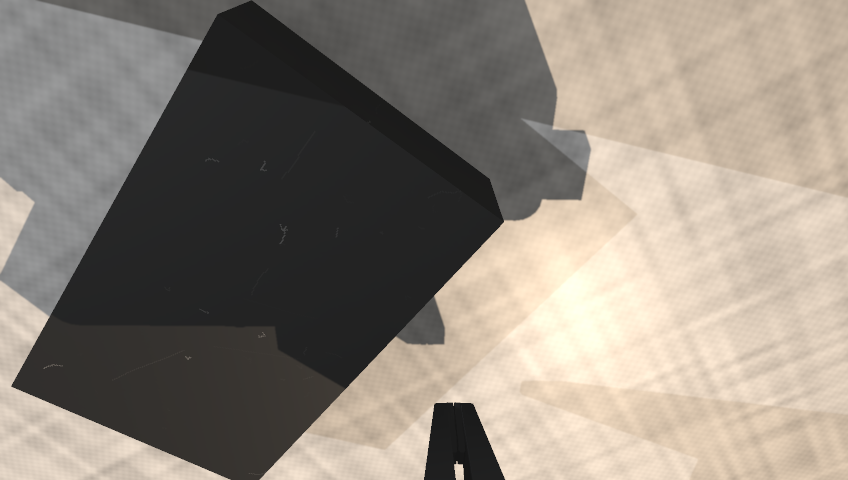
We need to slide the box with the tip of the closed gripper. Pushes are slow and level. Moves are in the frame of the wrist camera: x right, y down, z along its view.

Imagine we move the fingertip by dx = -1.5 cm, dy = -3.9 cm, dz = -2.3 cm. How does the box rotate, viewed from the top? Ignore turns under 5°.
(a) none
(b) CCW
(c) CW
b

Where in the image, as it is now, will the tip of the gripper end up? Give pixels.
(382, 247)

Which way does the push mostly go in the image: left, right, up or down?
up

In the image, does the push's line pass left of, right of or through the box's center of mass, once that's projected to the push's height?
Right of it

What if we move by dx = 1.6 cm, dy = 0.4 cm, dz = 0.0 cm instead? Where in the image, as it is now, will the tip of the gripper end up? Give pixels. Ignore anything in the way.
(520, 425)
